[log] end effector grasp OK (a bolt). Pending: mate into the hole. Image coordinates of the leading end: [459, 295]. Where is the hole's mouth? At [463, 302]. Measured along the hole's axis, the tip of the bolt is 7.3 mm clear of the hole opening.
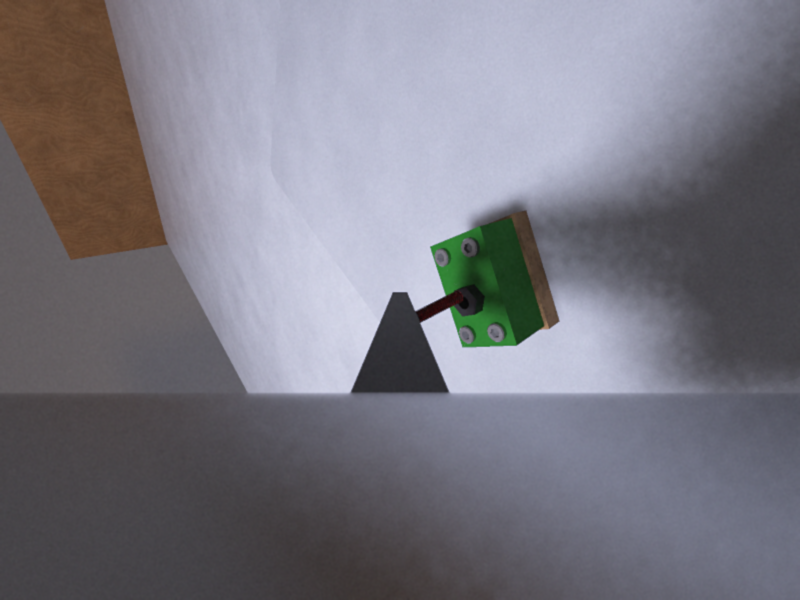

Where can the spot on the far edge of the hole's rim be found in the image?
[458, 304]

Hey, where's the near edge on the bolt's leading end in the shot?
[462, 294]

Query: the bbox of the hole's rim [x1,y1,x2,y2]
[457, 296, 469, 309]

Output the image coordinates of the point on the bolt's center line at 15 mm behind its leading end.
[422, 314]

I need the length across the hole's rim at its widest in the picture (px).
14 px

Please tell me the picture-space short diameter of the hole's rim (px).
10 px

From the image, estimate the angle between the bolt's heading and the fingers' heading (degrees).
55°

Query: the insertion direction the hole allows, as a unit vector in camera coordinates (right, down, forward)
[0.74, -0.29, 0.60]

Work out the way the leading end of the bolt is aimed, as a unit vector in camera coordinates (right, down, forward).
[0.81, -0.38, 0.46]

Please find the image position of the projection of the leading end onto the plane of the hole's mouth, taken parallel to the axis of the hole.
[473, 289]

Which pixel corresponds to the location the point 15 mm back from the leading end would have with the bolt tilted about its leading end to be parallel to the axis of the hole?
[426, 310]

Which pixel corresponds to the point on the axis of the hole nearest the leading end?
[449, 309]

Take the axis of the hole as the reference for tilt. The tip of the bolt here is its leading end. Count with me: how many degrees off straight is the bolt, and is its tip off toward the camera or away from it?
10 degrees, toward the camera.

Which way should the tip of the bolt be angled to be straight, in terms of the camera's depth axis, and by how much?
Away from the camera, 10°

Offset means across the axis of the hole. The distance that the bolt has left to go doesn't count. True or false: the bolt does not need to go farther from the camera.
False

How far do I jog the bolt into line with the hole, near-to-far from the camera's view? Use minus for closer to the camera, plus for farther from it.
+6.5 mm

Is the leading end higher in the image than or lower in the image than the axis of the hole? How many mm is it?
higher, 2.7 mm

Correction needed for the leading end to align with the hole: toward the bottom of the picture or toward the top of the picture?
down

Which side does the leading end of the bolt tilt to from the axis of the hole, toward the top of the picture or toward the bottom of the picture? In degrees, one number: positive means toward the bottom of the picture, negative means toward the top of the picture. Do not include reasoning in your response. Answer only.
-3

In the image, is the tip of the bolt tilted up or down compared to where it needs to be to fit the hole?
up
